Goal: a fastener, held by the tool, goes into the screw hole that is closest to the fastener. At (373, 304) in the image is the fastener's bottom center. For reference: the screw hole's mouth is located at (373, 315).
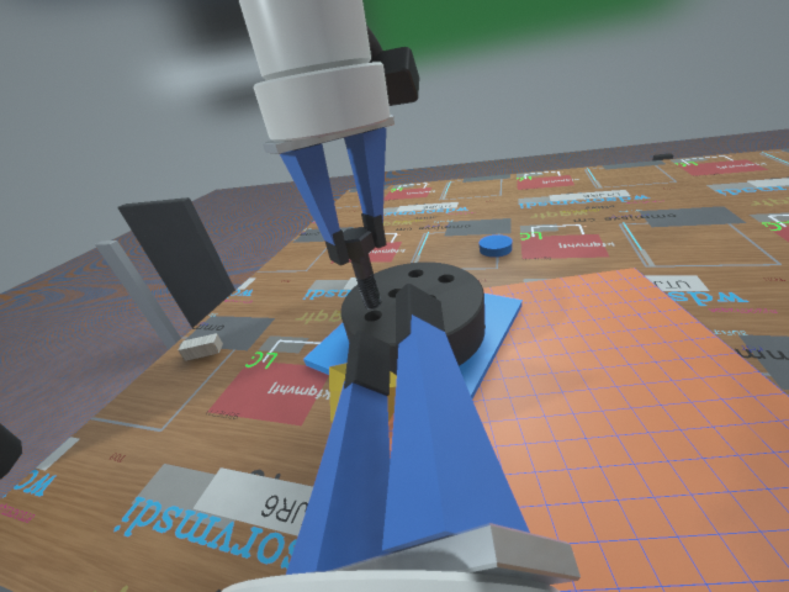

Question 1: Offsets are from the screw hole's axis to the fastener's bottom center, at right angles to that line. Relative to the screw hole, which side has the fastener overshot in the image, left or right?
Right
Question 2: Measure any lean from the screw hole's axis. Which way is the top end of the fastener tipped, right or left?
It's tipped left.
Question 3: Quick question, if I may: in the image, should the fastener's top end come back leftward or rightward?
It should come back 2° rightward.
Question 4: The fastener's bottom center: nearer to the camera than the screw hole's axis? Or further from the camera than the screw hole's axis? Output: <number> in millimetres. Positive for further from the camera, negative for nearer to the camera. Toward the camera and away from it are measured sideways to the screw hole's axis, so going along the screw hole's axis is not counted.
0
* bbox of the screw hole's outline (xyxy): [364, 310, 382, 321]
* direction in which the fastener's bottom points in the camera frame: [0.19, 0.81, 0.56]
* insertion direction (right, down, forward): [0.16, 0.83, 0.54]
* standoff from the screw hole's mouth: 12 mm
